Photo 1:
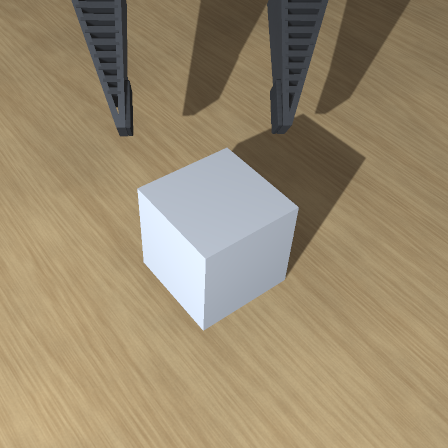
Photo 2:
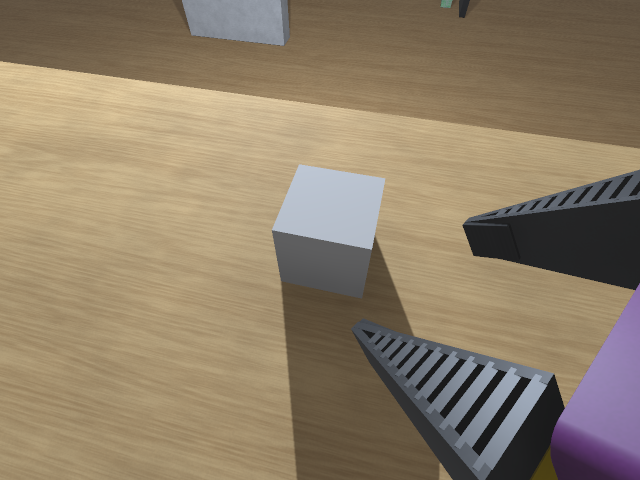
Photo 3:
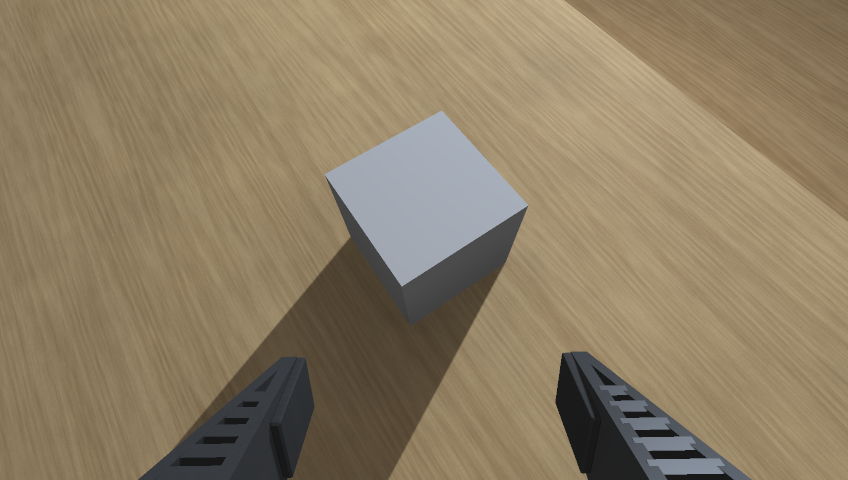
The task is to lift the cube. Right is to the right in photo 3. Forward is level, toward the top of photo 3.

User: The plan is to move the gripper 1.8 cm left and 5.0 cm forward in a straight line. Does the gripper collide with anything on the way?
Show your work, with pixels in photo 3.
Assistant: Path of the gripper's tip: [433, 379] to [378, 220]
Height above the table: 3.7 cm to 3.7 cm
After 4.1 cm, a finger hits the cube at [499, 224].
Answer: Yes
